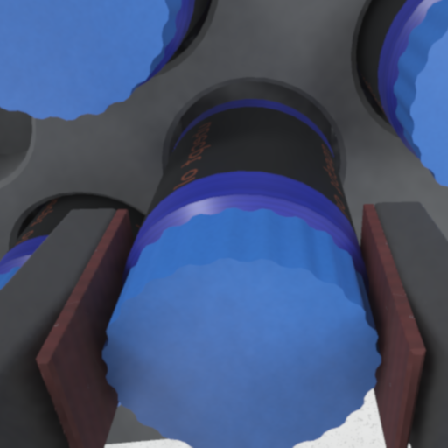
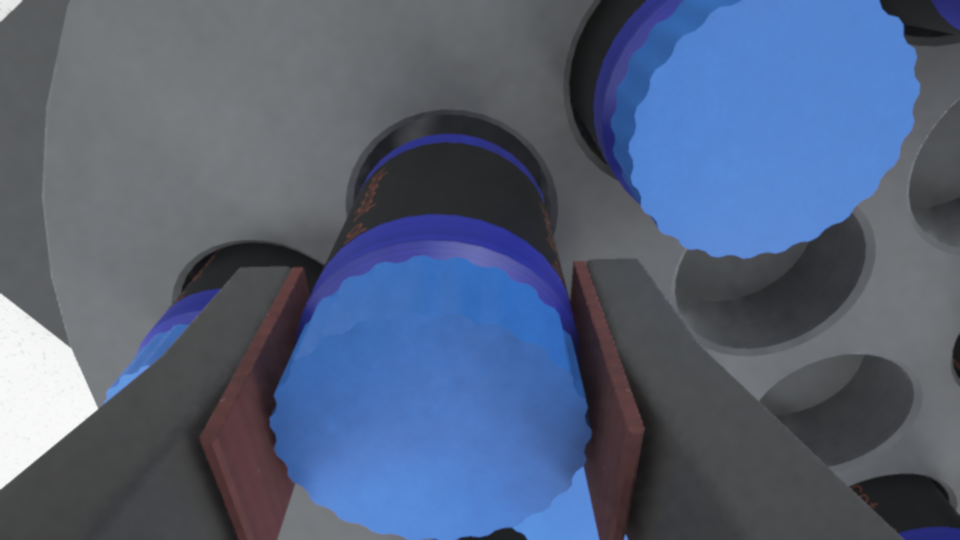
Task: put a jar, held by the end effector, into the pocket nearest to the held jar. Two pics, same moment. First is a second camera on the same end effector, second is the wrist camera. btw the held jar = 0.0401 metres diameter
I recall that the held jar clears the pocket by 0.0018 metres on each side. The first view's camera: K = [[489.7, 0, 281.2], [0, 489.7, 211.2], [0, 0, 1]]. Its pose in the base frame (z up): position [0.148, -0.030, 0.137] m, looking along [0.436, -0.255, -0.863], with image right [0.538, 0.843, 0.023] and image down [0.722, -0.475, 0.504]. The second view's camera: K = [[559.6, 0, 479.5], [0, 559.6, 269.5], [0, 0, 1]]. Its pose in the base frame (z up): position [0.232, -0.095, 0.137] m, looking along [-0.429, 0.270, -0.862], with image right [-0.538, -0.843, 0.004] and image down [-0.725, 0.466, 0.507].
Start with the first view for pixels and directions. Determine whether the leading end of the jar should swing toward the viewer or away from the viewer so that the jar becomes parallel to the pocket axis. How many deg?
0.1° away

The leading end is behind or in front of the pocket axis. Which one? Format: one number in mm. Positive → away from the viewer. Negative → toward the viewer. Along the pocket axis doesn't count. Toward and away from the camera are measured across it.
0.0

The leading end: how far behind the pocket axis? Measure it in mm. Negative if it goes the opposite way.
0.0

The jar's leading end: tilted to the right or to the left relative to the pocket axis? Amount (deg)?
0.1° left
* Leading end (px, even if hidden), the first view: (253, 176)
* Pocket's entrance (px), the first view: (254, 169)
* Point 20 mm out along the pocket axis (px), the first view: (252, 208)
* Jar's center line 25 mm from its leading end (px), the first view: (250, 231)
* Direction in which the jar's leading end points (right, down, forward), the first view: [-0.02, -0.51, 0.86]
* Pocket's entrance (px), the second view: (452, 215)
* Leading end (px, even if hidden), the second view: (452, 223)
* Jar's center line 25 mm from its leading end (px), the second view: (446, 285)
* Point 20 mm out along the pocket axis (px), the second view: (448, 260)
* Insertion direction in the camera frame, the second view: [0.00, -0.51, 0.86]
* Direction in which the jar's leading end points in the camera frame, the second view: [0.00, -0.51, 0.86]
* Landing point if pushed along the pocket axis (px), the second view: (452, 215)
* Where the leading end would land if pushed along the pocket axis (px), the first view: (254, 169)

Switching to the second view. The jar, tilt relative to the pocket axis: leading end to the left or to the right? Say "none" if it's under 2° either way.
none

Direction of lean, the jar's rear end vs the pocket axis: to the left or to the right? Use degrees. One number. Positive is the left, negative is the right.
0.1
